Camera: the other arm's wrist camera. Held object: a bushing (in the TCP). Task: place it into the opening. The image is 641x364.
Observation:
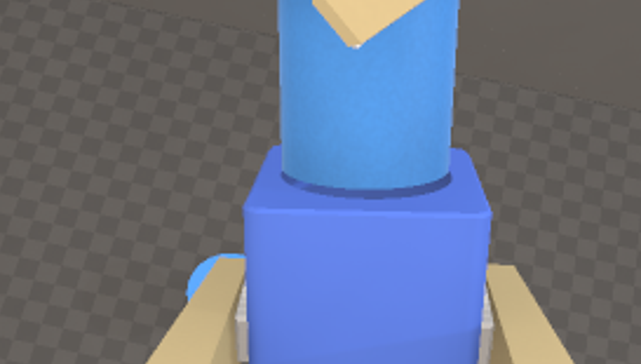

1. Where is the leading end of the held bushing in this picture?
(365, 166)
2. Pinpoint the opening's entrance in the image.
(366, 174)
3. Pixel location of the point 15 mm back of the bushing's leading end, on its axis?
(367, 62)
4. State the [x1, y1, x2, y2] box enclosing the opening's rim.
[281, 154, 452, 199]
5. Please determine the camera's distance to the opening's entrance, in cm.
13.7 cm
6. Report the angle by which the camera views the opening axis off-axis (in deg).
75 deg
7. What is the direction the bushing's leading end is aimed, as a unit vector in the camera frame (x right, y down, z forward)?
[-0.01, 0.90, 0.43]
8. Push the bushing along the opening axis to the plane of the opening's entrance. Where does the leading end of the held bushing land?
(364, 174)
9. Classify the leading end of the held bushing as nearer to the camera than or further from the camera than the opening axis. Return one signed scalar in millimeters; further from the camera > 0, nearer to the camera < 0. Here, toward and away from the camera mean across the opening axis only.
0
